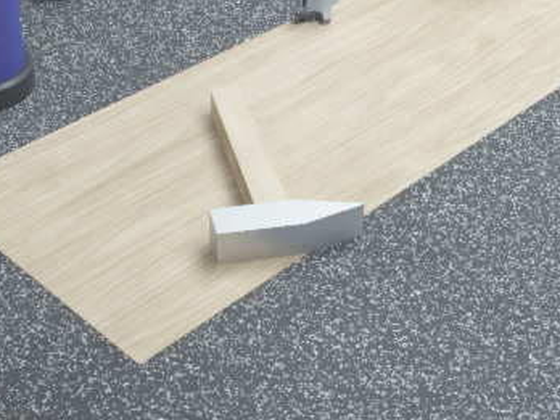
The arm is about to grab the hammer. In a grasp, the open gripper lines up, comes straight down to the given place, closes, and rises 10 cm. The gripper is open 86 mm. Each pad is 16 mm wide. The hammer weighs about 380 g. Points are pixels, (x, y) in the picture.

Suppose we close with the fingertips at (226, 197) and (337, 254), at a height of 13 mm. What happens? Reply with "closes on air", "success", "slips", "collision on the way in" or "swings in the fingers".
success
